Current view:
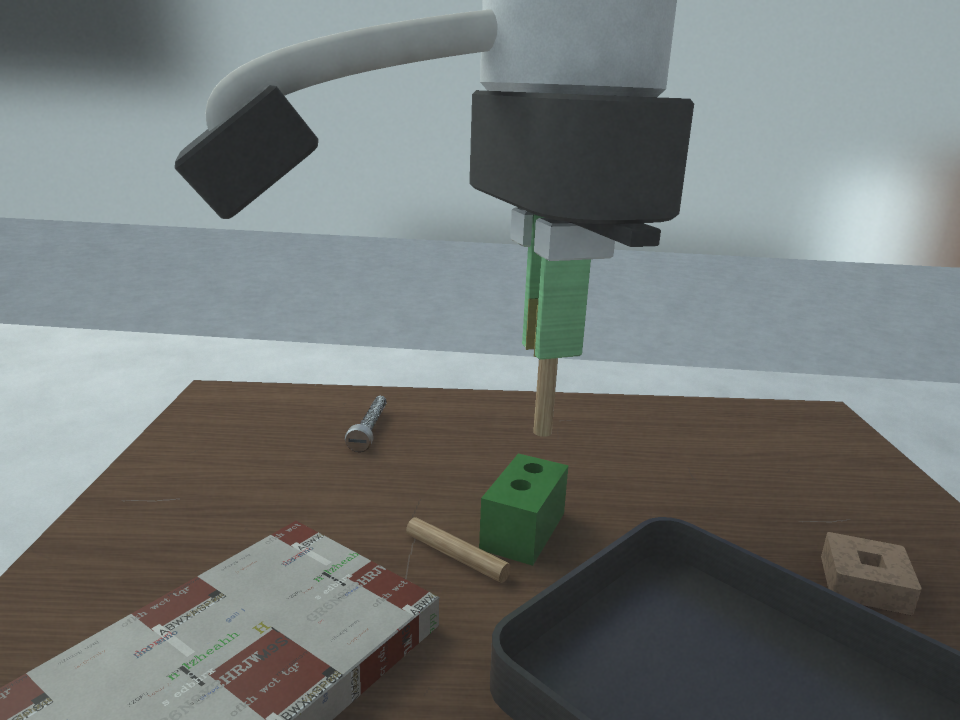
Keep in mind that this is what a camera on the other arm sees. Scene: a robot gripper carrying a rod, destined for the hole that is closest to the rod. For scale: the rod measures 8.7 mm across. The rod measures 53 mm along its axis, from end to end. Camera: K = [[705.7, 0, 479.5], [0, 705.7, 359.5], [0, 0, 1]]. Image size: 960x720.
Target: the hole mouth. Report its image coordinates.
(533, 468)

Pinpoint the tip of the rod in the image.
(542, 432)

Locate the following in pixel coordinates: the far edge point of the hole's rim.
(534, 463)

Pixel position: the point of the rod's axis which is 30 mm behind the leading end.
(547, 373)

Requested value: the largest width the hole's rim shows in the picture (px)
20 px

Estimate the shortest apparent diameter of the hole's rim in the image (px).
10 px

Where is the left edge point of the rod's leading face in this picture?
(533, 431)

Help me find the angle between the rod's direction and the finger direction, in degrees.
0.2°

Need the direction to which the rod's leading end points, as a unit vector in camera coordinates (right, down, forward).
[-0.04, 0.93, 0.36]

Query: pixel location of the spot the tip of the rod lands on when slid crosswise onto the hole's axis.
(536, 434)

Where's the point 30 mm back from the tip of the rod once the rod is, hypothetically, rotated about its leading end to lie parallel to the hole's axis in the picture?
(547, 373)

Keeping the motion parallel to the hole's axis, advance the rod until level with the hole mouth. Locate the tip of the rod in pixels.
(540, 465)

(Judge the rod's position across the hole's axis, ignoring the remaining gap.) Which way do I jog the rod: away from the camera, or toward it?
toward

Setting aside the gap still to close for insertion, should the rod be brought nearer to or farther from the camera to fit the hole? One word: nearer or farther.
nearer

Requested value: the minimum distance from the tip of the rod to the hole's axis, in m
0.004 m
